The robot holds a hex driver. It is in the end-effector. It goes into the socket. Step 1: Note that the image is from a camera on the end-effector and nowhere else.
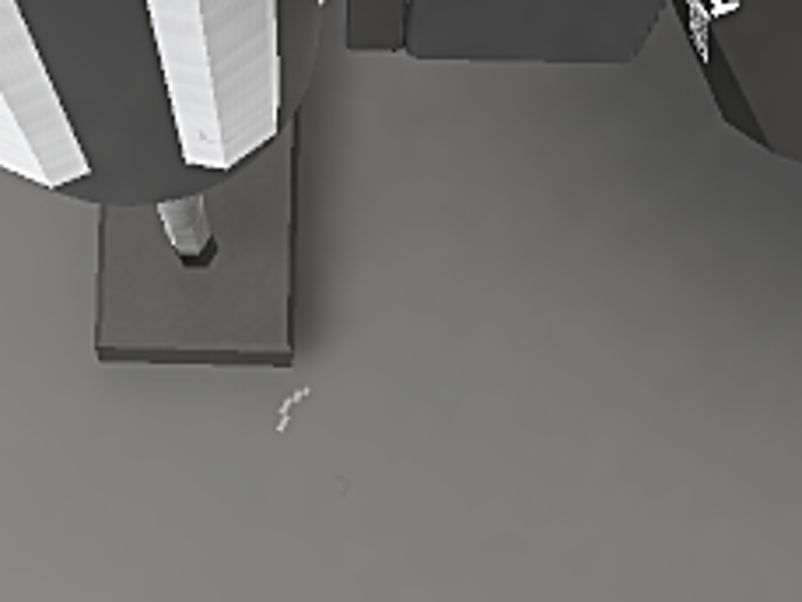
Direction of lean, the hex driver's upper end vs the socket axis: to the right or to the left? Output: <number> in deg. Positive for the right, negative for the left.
-2
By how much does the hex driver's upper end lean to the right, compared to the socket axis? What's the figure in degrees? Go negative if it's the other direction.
-2
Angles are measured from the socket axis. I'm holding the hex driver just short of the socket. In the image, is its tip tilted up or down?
Up
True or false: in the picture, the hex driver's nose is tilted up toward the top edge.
True
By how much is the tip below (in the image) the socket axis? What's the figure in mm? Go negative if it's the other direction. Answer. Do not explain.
+0.6
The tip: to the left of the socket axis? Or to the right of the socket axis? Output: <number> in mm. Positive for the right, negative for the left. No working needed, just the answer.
-0.4
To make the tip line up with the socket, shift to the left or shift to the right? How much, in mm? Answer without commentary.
Right, 0.4 mm
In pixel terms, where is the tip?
x=189, y=235
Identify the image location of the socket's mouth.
x=196, y=248
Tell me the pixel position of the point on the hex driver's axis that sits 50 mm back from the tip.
x=136, y=43
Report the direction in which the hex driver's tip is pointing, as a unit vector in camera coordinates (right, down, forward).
[0.00, 0.06, 1.00]
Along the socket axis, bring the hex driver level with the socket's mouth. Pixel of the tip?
x=191, y=255
